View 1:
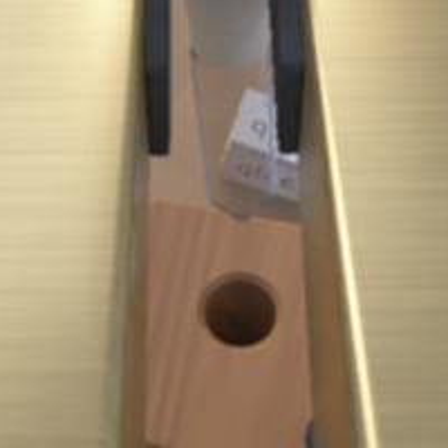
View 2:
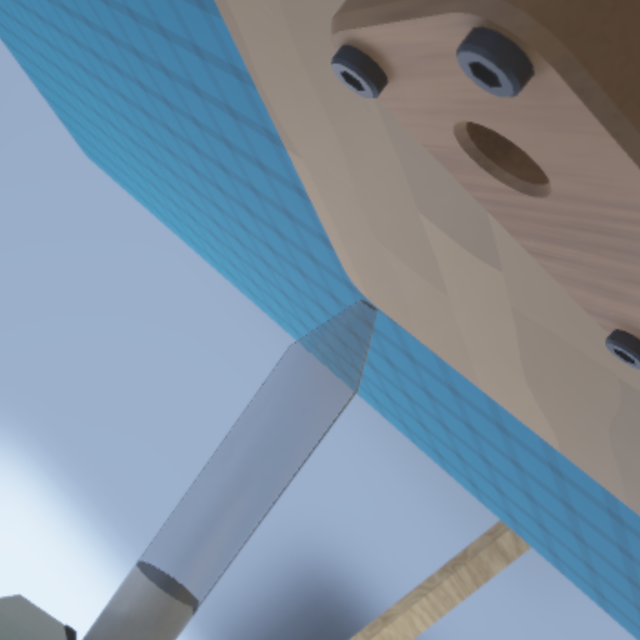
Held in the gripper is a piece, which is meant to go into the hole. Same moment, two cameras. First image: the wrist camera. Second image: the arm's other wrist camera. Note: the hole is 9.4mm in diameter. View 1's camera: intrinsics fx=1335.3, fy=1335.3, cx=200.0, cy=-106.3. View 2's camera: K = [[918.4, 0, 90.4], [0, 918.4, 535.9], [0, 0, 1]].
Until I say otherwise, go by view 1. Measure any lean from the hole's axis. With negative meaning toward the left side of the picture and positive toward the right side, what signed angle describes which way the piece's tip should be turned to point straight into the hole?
-3°
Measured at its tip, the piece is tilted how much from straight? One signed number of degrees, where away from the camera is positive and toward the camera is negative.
+2°
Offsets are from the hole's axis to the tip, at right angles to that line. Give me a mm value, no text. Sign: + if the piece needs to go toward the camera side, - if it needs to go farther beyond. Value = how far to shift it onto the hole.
3.4
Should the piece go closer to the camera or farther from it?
Closer
